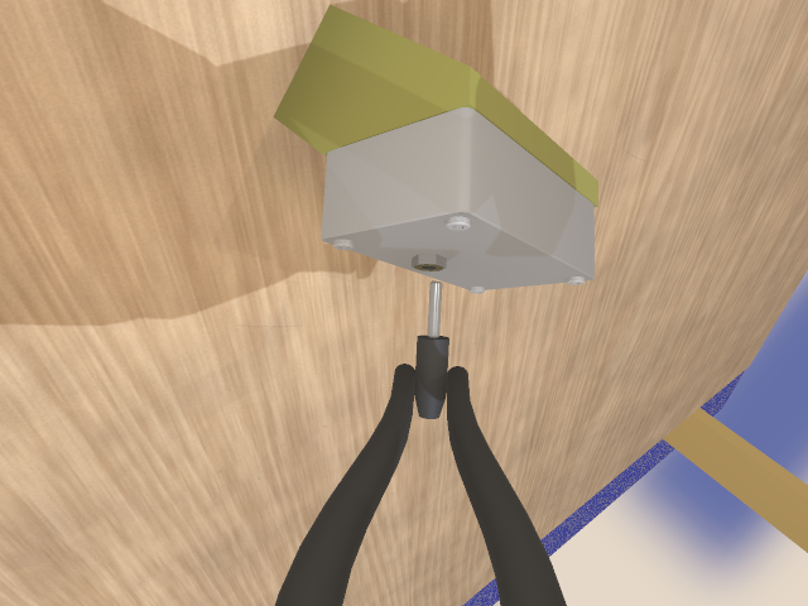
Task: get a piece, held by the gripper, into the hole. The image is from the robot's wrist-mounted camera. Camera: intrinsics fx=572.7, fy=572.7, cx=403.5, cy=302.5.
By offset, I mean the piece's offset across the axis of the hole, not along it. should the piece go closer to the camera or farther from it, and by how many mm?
closer to the camera, 6 mm
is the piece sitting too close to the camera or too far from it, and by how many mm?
too far from the camera, 6 mm
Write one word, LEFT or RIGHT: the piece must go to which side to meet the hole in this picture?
LEFT
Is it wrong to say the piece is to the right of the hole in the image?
No
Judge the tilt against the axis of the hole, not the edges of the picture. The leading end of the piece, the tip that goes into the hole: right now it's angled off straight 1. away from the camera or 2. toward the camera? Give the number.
2
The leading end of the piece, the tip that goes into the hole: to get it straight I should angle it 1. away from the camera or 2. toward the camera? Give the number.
1
